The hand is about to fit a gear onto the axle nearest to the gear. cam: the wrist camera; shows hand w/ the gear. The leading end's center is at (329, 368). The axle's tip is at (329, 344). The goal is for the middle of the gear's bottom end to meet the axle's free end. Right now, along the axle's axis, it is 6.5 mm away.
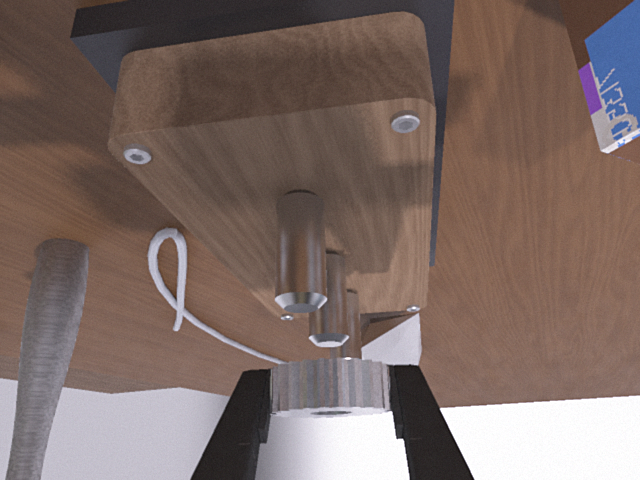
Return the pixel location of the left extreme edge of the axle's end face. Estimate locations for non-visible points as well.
(316, 344)
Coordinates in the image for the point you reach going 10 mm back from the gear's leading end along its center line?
(330, 407)
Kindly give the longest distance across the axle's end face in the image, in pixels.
26
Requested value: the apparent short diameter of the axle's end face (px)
6
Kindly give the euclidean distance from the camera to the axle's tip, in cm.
14.3 cm
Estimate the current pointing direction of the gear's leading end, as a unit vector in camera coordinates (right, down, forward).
[-0.03, -0.92, 0.39]
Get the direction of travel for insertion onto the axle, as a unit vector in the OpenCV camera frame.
[-0.03, -0.92, 0.39]
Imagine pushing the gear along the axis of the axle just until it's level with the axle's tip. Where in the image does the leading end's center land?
(329, 344)
